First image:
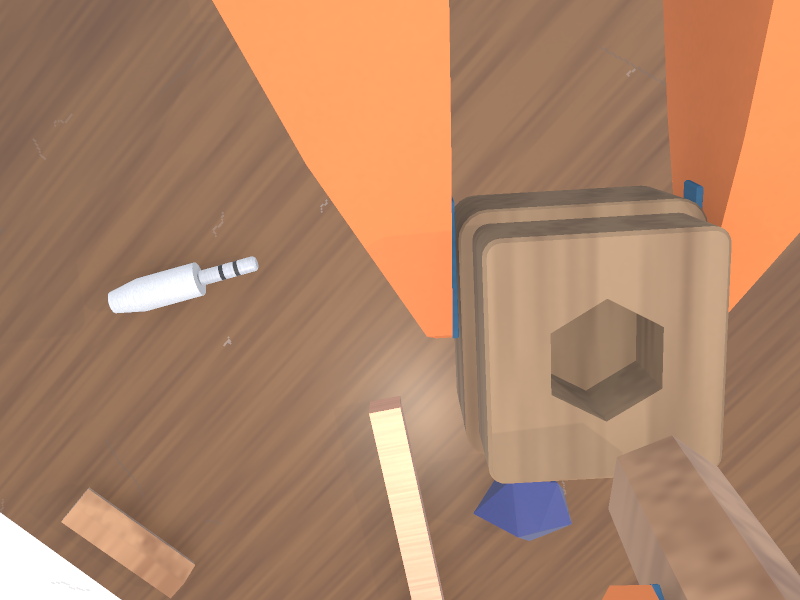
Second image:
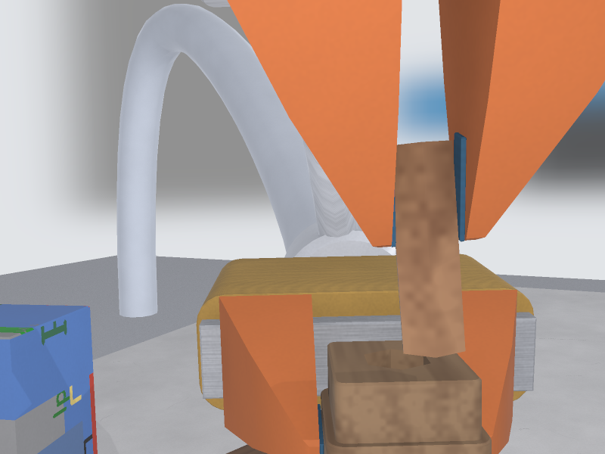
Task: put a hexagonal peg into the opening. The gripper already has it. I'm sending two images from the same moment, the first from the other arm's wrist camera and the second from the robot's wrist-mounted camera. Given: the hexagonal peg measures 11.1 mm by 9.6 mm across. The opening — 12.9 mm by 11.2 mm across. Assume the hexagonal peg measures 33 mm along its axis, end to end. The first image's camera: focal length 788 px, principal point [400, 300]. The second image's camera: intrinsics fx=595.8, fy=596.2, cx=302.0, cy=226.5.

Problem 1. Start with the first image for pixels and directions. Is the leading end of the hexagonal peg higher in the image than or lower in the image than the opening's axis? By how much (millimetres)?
lower, 11 mm
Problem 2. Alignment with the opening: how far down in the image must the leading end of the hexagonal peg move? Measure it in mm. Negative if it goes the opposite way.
-11
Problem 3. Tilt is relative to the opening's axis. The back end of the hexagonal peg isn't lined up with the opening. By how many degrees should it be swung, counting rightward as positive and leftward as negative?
+3°
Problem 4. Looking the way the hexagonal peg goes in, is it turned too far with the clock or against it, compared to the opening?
With it
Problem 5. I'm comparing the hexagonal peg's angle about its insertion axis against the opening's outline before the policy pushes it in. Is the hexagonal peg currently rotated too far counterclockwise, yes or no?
No.
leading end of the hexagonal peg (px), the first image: [662, 488]
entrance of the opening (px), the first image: [607, 361]
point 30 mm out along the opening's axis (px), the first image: [732, 513]
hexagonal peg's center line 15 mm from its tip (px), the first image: [714, 579]
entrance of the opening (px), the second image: [396, 358]
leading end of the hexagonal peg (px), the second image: [432, 347]
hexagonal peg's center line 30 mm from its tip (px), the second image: [420, 163]
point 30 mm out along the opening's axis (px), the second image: [394, 194]
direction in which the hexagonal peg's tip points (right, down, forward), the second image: [0.08, 0.99, 0.07]
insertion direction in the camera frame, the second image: [0.02, 1.00, 0.07]
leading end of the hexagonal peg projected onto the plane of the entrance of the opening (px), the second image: [432, 378]
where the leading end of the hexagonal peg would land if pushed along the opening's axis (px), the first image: [645, 464]
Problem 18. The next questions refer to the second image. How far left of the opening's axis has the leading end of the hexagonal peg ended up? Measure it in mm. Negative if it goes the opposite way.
-6
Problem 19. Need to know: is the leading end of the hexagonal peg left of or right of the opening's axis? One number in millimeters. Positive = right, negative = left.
6
